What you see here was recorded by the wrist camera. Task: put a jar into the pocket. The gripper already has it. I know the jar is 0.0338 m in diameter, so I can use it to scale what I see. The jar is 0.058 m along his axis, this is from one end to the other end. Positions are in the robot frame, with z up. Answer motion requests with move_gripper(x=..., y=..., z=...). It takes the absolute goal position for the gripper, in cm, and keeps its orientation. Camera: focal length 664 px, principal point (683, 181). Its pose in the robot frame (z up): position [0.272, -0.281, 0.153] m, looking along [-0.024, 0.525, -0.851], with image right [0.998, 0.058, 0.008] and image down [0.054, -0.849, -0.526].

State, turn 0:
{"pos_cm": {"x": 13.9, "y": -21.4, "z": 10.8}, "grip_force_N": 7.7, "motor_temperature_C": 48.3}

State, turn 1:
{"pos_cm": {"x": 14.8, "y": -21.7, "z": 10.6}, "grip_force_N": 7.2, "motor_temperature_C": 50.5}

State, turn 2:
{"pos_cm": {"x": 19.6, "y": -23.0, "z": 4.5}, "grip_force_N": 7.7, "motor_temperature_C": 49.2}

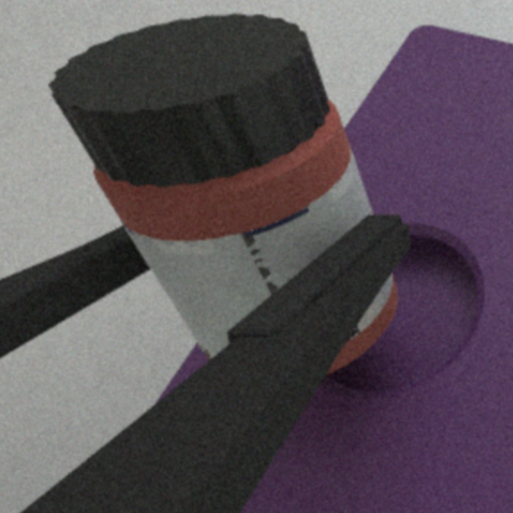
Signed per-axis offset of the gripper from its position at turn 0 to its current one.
{"x": 5.7, "y": -1.6, "z": -6.3}
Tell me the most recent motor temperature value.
49.2 C
